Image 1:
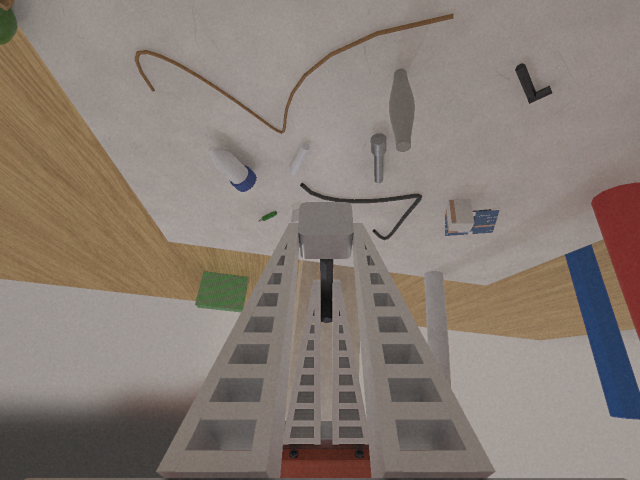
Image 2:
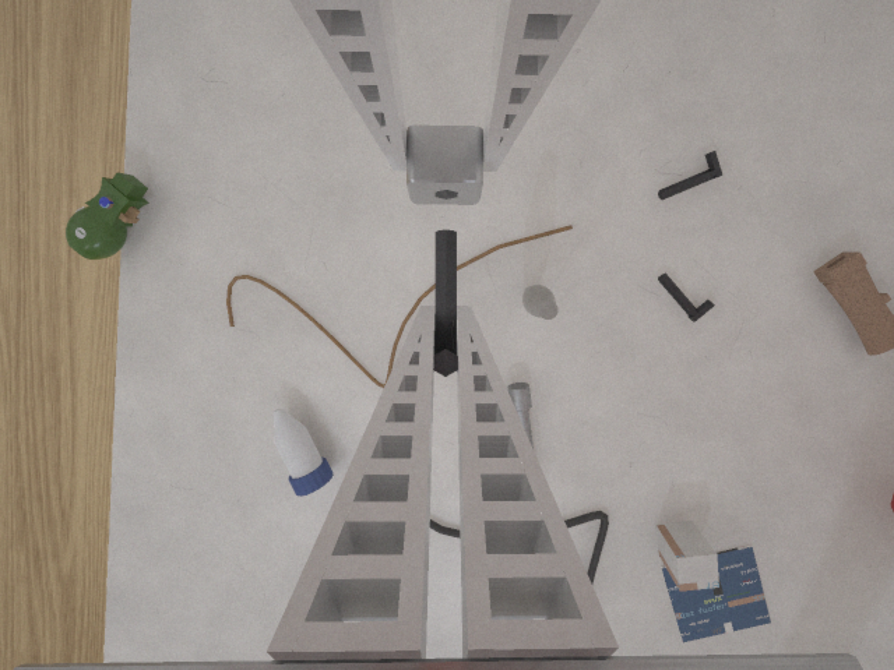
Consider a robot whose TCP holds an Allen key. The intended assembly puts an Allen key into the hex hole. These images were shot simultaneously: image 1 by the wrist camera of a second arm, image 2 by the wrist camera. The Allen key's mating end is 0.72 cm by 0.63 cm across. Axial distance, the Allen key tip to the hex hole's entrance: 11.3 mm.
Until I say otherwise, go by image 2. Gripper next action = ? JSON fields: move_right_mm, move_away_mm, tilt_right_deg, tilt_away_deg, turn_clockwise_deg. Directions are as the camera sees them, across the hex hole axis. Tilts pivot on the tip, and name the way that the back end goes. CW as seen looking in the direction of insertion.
{"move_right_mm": 0.0, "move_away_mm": -0.2, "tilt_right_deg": 0, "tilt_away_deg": 0, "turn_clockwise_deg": 0}

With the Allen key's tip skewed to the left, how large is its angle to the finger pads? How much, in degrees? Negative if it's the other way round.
0
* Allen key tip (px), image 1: (326, 257)
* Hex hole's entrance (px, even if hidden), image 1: (326, 242)
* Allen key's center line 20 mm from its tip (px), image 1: (326, 280)
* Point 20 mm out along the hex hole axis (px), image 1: (326, 268)
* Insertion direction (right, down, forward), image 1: [0.00, -0.66, -0.76]
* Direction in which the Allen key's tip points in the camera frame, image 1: [0.00, -0.66, -0.76]
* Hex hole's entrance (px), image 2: (446, 194)
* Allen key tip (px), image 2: (446, 232)
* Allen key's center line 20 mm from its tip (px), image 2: (445, 299)
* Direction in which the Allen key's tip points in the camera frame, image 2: [0.00, -1.00, 0.07]
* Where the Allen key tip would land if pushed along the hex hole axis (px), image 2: (446, 194)
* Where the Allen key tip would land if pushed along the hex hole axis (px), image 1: (326, 242)
